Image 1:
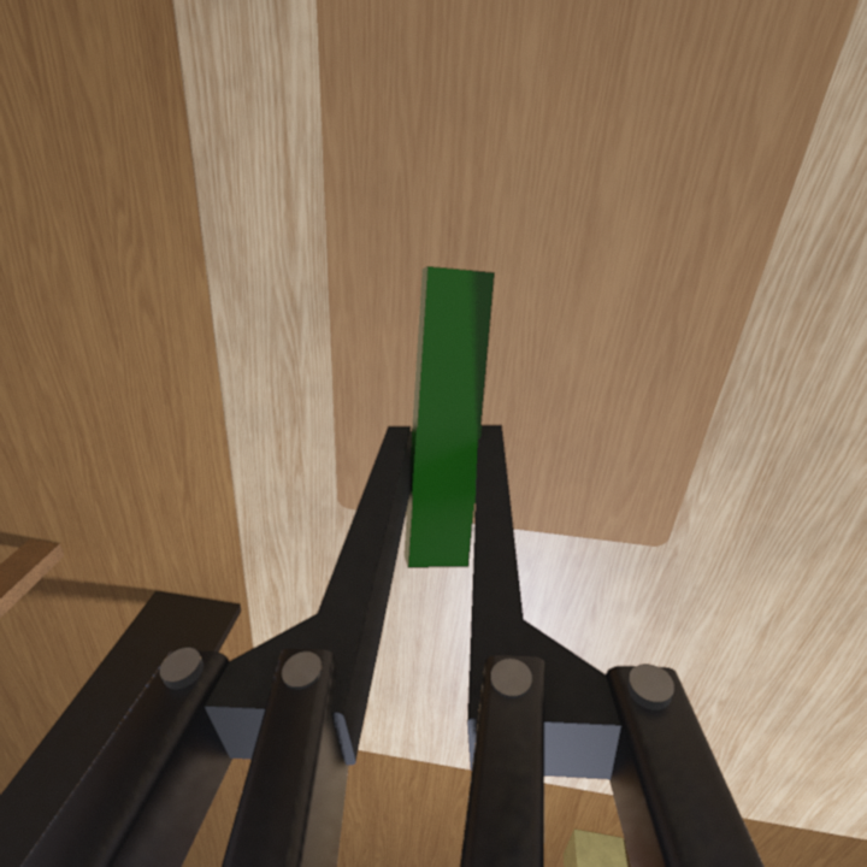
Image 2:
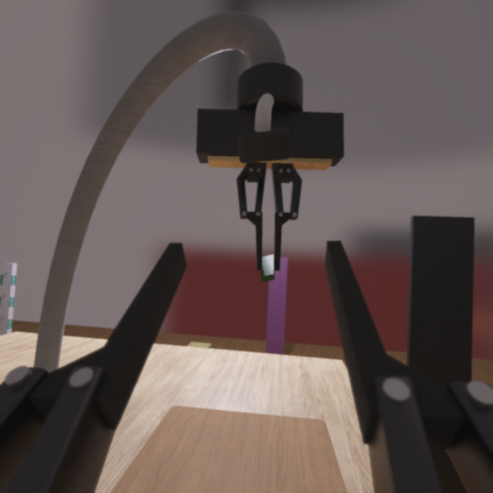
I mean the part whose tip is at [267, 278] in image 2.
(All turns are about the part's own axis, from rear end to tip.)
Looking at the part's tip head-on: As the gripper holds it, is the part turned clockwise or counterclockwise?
counterclockwise
